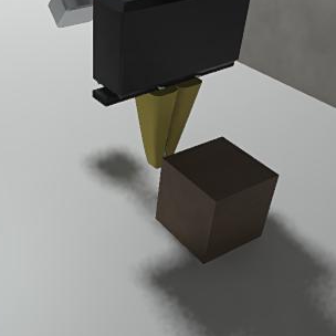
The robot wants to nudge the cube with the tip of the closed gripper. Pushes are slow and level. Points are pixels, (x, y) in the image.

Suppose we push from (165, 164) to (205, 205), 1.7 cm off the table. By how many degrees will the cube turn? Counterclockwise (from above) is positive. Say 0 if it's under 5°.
0
